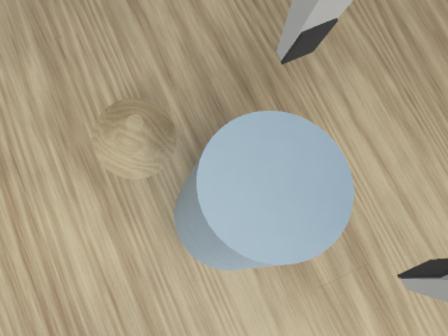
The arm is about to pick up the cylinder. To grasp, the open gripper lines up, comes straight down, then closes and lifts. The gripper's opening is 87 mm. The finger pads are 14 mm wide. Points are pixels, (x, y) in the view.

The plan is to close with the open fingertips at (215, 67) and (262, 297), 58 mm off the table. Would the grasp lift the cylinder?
Yes
